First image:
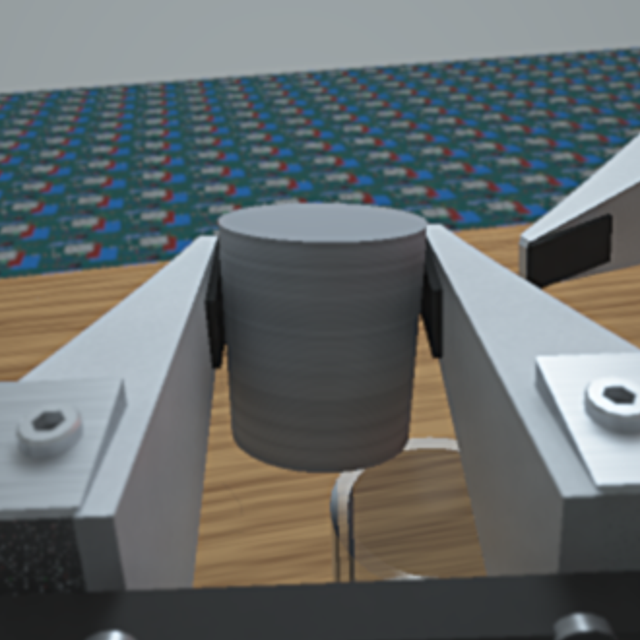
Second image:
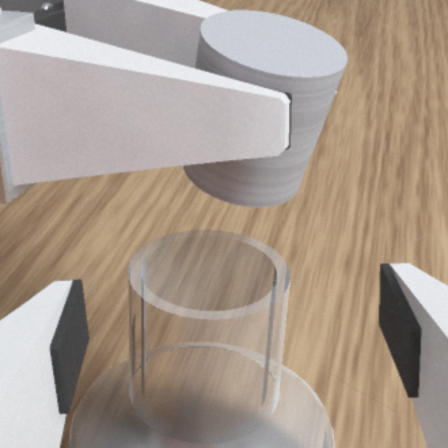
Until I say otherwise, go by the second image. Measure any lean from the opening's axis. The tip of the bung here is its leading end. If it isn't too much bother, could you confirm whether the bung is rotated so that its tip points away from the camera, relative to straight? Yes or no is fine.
Yes
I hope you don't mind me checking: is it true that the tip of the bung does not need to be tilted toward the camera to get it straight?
No
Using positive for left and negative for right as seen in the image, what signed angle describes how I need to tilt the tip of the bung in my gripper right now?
-9°
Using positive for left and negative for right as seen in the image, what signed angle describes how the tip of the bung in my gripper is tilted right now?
9°
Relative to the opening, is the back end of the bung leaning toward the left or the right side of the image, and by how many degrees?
Toward the right side, 9 degrees
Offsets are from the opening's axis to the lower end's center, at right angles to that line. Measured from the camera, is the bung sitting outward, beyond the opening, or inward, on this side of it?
Outward
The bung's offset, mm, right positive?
6.1 mm
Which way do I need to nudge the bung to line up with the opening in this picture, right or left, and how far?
Left, 6.1 mm
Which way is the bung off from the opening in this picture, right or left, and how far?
Right, 6.1 mm
